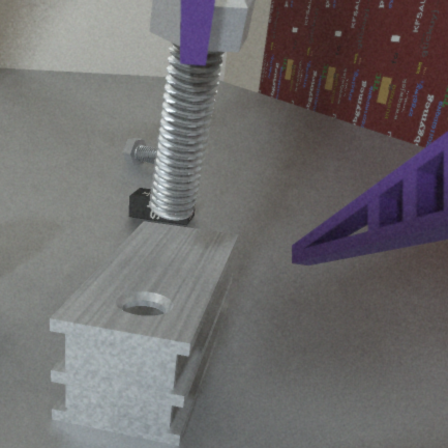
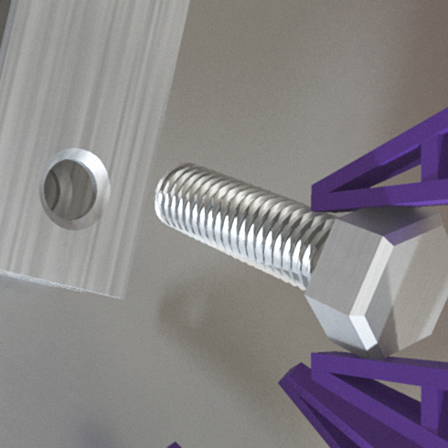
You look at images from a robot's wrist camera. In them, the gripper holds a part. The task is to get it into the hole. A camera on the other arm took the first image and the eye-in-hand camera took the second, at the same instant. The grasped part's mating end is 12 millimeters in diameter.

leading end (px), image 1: (171, 208)
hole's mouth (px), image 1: (144, 303)
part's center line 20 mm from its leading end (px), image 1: (183, 132)
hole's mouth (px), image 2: (75, 189)
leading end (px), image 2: (179, 193)
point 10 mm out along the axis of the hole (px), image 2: (101, 188)
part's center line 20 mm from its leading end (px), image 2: (257, 226)
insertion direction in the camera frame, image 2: [-0.53, -0.07, 0.84]
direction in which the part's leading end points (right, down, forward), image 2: [-0.56, -0.33, 0.76]
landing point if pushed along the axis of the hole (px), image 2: (98, 194)
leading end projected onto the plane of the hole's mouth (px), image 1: (163, 305)
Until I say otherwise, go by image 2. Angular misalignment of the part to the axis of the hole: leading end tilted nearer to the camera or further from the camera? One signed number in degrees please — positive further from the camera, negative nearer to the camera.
-3
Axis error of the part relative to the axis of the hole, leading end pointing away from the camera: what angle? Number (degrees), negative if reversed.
-3
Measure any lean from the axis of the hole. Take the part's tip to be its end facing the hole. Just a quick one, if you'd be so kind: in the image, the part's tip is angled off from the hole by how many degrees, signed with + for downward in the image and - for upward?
-15°
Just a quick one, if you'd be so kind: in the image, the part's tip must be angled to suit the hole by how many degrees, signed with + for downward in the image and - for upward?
+15°
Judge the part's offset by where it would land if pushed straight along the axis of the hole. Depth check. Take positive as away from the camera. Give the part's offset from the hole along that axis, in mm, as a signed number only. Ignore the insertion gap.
+5
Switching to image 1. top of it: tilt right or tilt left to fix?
left
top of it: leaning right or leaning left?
right
